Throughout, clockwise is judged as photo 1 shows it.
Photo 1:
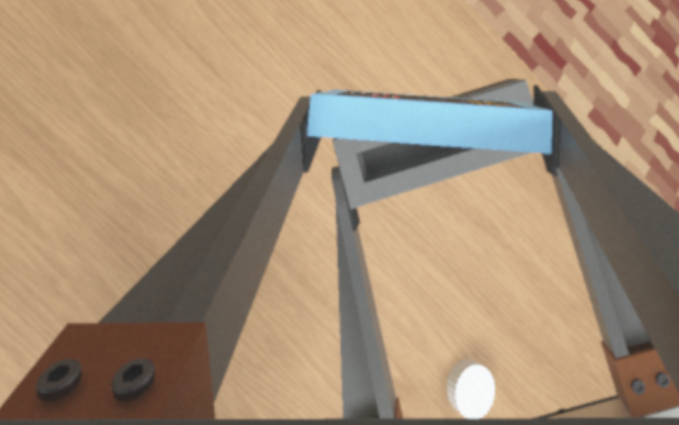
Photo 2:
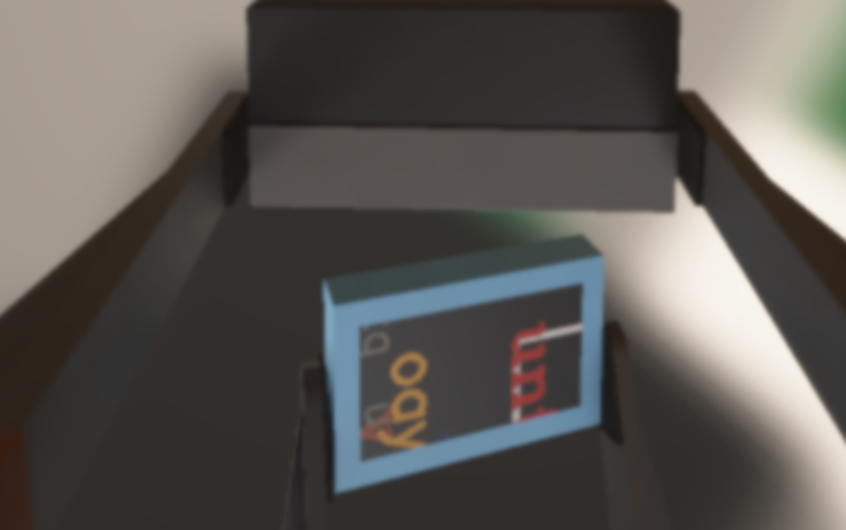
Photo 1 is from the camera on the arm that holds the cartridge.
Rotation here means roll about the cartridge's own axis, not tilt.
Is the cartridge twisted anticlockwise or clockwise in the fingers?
Clockwise
